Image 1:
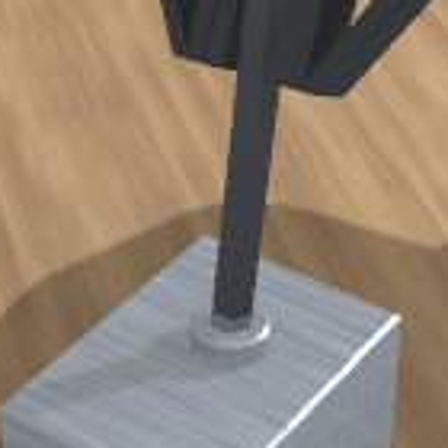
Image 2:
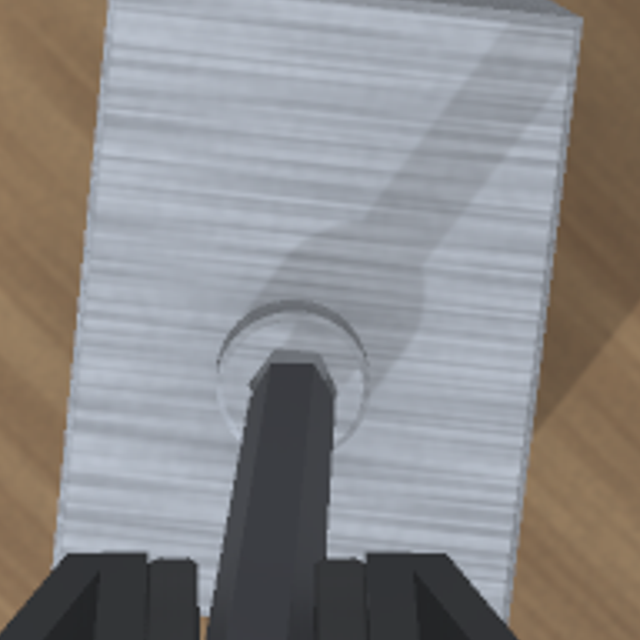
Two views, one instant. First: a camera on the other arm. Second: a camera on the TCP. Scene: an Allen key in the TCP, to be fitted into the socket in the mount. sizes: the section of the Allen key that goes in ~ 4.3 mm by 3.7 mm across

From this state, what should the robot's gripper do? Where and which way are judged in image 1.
Swing the Allen key's back end 5.0° to the left and 2.1° toward the viewer, pivoting on its tip. Turn it 6.1° clockwise, as seen from its back end. Then slide it straight in.
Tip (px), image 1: (231, 309)
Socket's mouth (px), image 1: (230, 319)
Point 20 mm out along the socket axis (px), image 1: (232, 147)
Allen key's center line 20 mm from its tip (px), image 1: (252, 131)
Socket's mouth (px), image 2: (293, 389)
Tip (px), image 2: (292, 397)
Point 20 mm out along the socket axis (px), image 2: (301, 516)
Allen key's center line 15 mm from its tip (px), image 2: (278, 515)
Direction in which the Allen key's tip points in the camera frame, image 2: [0.06, -0.18, 0.98]
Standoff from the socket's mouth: 1 mm
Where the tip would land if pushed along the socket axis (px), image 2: (292, 391)
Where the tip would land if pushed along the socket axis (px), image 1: (231, 319)
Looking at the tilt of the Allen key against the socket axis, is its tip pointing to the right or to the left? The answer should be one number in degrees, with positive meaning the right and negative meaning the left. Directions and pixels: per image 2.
3.6
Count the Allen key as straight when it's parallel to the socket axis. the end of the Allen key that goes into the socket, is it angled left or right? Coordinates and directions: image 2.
right
